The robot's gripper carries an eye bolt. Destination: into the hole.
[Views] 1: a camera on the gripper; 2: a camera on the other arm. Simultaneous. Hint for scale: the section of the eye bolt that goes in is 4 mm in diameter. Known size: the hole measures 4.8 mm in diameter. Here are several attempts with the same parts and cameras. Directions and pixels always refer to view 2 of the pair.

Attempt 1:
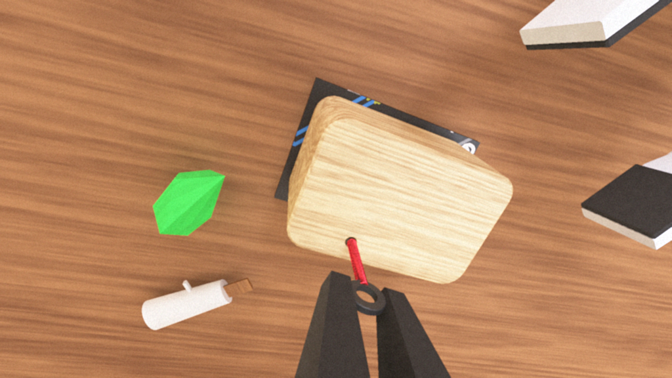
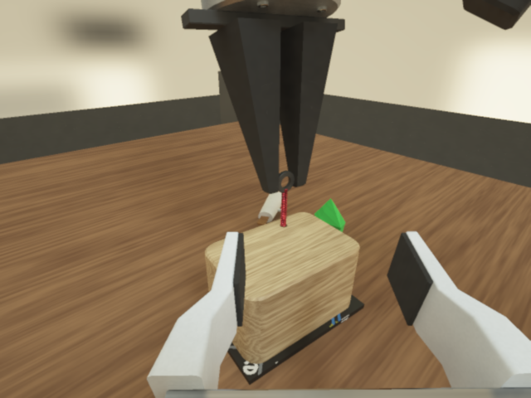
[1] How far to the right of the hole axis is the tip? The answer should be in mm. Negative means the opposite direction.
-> -0.3
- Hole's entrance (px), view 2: (283, 225)
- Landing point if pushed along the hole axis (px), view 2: (283, 225)

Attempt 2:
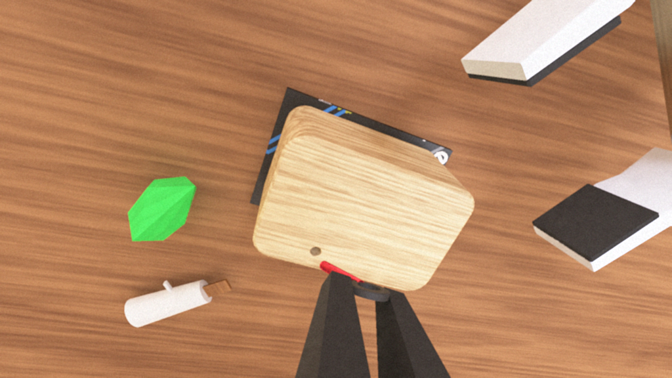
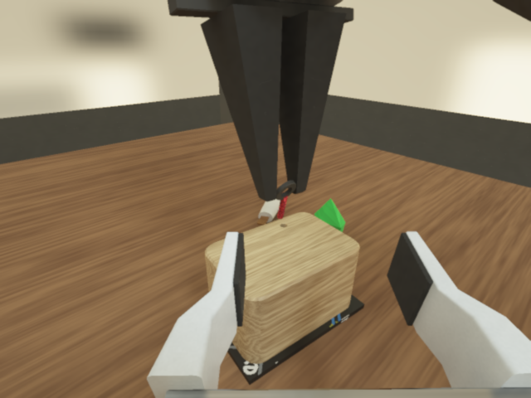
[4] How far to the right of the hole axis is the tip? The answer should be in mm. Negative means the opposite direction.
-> -2.4
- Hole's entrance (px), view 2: (283, 225)
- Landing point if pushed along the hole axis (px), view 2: (279, 226)

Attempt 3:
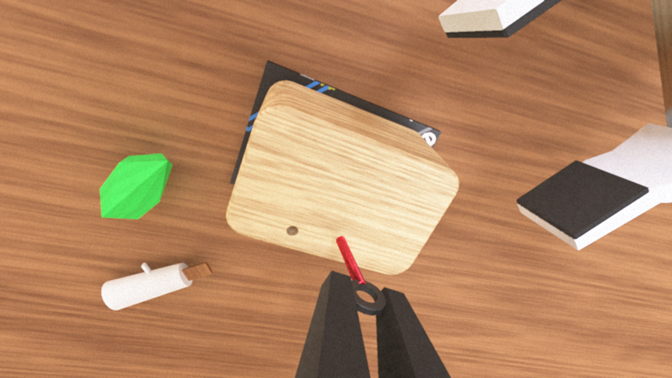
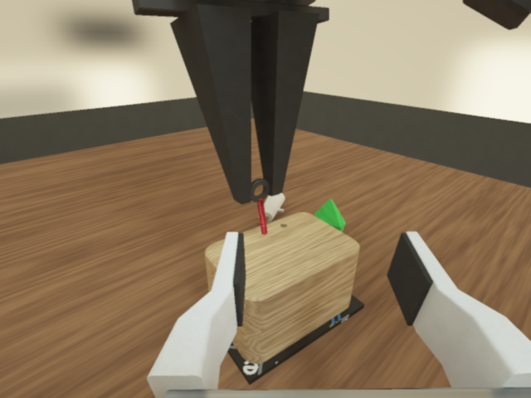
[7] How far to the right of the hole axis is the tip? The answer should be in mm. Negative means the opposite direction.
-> -12.1
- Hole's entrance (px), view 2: (283, 225)
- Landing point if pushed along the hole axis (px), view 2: (264, 237)
